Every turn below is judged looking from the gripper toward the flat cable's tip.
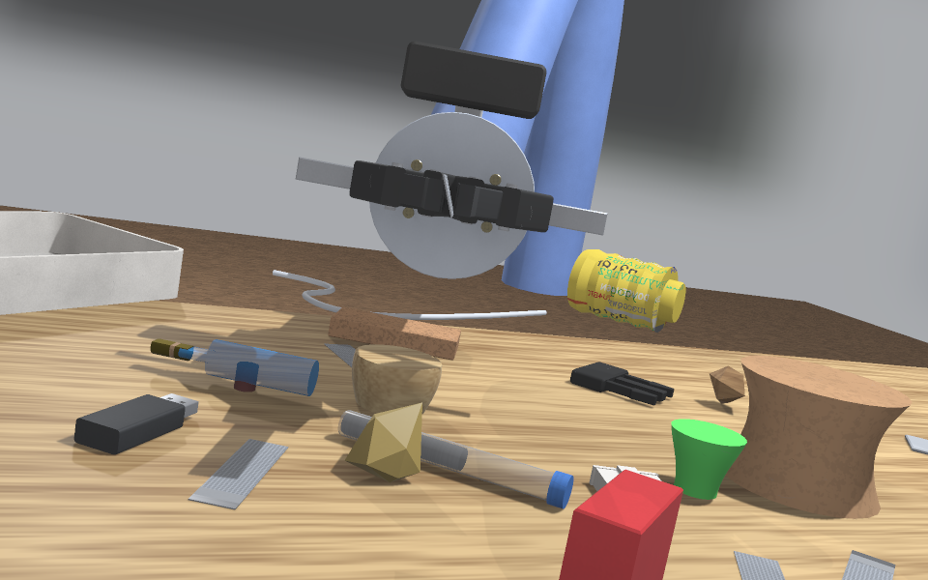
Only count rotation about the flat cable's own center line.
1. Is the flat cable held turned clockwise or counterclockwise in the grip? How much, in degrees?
clockwise, 21.1°
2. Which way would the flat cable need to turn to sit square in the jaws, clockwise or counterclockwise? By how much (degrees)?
counterclockwise, 21.1°
